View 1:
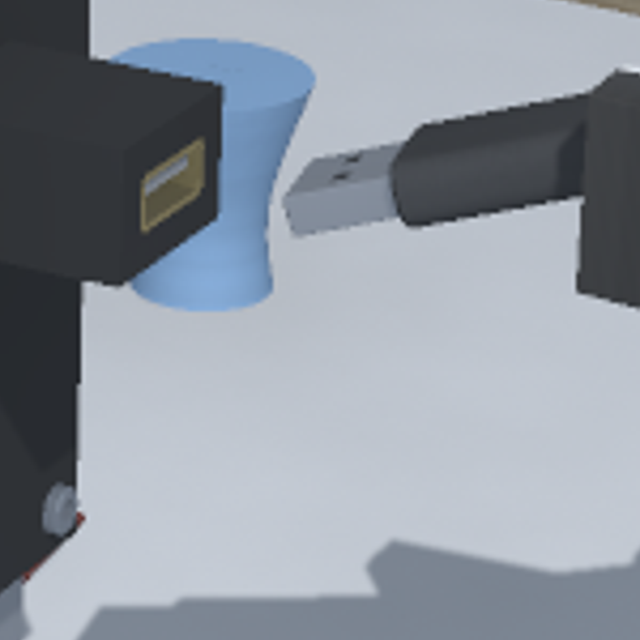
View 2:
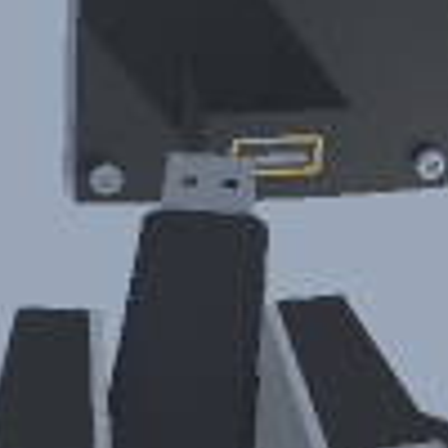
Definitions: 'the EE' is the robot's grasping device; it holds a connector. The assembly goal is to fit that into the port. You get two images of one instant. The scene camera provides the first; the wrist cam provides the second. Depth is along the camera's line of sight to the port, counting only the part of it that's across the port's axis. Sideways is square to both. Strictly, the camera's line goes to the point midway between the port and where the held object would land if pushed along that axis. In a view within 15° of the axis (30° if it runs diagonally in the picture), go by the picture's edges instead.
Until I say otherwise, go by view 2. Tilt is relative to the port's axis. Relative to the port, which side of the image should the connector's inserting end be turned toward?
Left
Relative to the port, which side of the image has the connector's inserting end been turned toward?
Right
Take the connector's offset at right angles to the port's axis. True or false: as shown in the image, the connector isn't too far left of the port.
False
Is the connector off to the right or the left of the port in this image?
The left
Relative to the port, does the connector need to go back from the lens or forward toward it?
Back from the lens, 7.3 mm.
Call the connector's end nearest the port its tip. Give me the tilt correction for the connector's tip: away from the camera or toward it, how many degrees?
Away from the camera, 13.6°
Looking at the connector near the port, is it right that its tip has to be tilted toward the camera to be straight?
No
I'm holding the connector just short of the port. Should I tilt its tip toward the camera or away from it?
Away from the camera.
